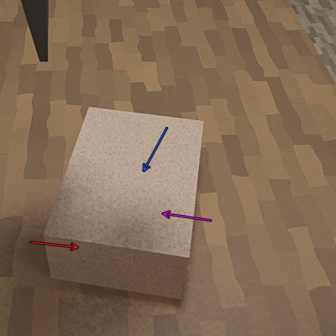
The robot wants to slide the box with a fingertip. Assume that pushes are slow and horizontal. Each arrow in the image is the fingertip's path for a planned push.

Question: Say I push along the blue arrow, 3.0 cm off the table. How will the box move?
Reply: It slides along with almost no turn.
